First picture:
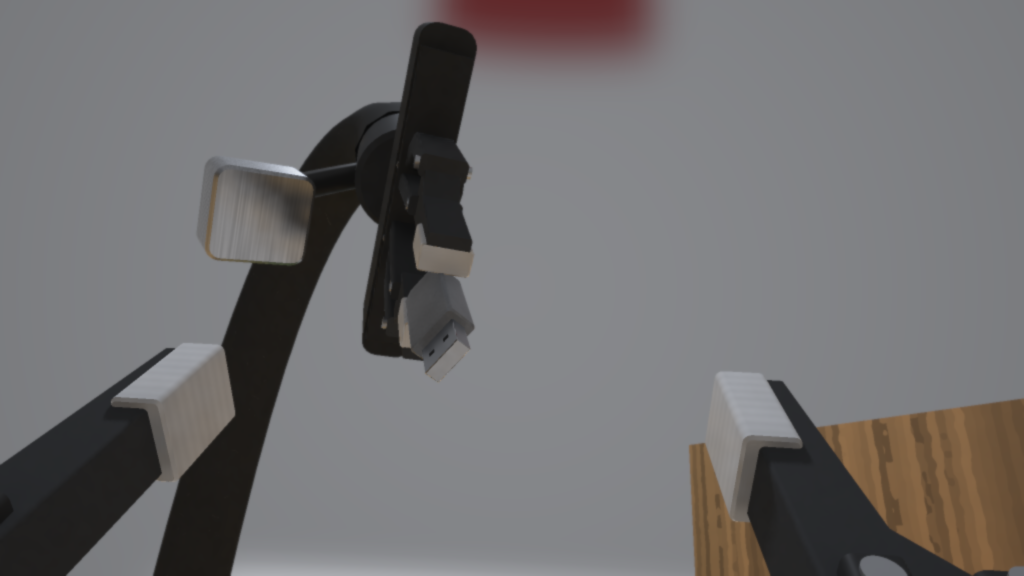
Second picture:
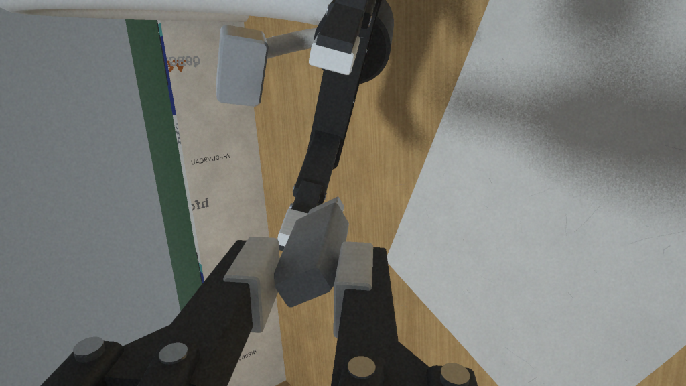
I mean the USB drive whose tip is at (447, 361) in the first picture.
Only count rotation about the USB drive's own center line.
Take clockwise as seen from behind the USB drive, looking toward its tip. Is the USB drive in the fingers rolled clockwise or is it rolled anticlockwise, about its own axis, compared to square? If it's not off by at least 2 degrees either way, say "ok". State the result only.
anticlockwise
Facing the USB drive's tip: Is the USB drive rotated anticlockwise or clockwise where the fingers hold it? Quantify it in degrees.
clockwise, 29 degrees
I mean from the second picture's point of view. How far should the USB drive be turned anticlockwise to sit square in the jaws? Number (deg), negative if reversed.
-29
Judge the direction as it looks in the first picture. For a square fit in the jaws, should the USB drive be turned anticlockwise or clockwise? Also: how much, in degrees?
anticlockwise, 29 degrees
